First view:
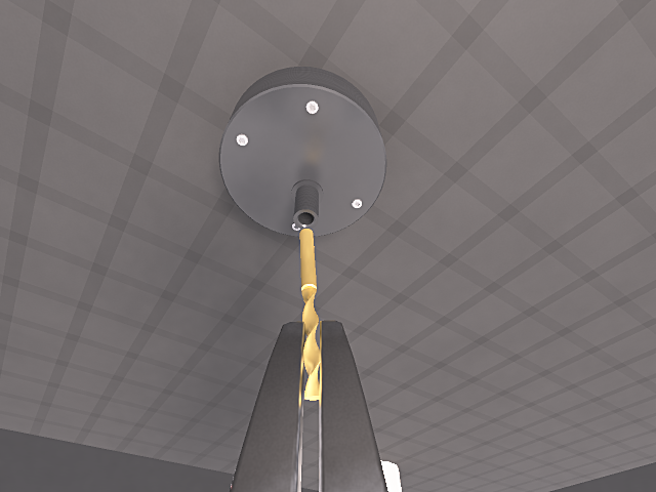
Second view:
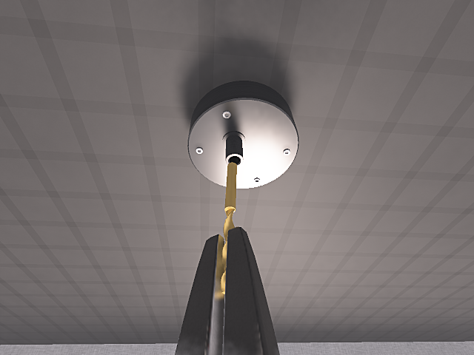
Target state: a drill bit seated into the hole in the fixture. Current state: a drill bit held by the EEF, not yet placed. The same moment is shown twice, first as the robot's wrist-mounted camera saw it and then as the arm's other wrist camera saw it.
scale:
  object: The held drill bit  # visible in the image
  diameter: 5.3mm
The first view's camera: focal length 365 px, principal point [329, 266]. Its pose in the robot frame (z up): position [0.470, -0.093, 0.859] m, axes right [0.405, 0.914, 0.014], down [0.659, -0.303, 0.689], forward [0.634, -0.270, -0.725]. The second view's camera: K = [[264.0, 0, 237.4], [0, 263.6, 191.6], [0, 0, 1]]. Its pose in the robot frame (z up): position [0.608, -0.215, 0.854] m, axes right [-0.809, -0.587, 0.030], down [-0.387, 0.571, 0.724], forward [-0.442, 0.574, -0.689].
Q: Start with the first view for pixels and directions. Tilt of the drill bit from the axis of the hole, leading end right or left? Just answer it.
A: Left
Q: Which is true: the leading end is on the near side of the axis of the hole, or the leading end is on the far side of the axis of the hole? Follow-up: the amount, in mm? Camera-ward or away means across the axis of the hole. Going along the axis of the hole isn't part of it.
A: Far side, 2.2 mm
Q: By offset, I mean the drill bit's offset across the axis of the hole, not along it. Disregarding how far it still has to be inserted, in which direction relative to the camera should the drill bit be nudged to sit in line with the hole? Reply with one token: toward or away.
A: toward
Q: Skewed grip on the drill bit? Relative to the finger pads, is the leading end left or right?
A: Left
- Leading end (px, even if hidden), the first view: [306, 232]
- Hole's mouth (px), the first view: [305, 219]
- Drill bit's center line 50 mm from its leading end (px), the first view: [311, 332]
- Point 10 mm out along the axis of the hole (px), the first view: [305, 234]
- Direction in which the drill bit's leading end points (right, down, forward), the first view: [-0.07, -0.68, 0.73]
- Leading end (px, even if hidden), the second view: [232, 165]
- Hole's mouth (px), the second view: [234, 161]
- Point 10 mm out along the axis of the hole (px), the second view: [235, 172]
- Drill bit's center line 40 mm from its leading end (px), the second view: [229, 224]
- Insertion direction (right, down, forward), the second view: [-0.03, -0.72, 0.69]
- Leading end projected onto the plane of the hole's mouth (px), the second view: [232, 158]
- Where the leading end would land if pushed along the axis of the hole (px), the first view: [306, 224]
